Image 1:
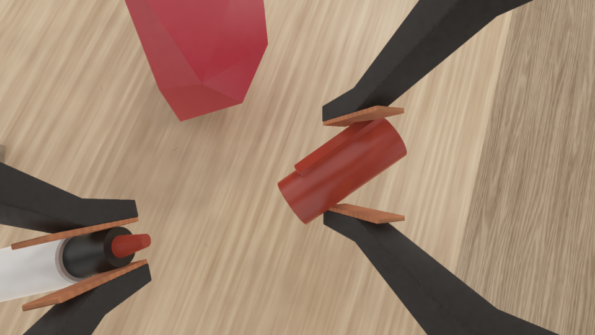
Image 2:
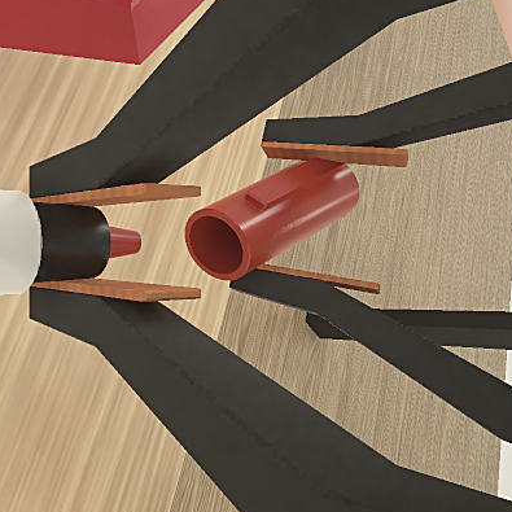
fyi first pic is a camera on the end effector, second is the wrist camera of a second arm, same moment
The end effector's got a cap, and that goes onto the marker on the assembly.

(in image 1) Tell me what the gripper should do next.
Tilt the cap's rear end 21° toward the bottom of the picture and 4° nearer to the camera, pivoting on its leading end. Move the cap 1 mm toward the bottom of the picture and 27 mm nearer to the camera. Then slide it straight on.
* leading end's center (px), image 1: [291, 203]
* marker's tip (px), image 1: [146, 240]
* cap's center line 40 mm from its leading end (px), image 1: [375, 144]
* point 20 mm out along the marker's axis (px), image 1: [201, 227]
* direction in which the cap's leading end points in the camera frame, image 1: [-0.82, 0.58, 0.04]
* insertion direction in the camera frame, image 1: [-0.96, 0.25, 0.16]
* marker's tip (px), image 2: [134, 242]
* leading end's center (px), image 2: [215, 245]
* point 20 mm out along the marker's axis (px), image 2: [217, 242]
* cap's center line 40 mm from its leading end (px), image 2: [309, 194]
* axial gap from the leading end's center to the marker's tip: 44 mm
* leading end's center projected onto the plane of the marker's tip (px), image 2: [64, 245]
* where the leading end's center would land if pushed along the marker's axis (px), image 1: [191, 227]

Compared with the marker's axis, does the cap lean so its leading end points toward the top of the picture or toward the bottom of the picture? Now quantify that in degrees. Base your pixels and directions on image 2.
down, 21°

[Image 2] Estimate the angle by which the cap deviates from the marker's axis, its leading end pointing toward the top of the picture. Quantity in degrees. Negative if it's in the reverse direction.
-21
